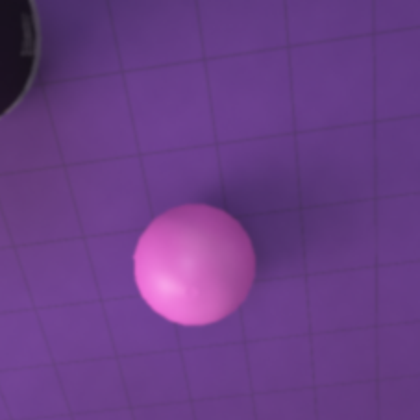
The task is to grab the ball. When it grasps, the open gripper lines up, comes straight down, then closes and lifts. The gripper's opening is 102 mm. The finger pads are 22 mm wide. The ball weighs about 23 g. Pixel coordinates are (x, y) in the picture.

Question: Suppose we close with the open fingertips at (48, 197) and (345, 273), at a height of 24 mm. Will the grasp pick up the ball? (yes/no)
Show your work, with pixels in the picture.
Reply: Way in: clear.
The fingers overlap it by 18 mm from their tips.
Width at the pads: 40 mm
Once gripped, the pads press on it about 10° from head-on.
Weight: about 23 g
Center of mass: (195, 264), 10 mm horizontally from the middle of where it's gripped
The pads can hold that.
Answer: yes
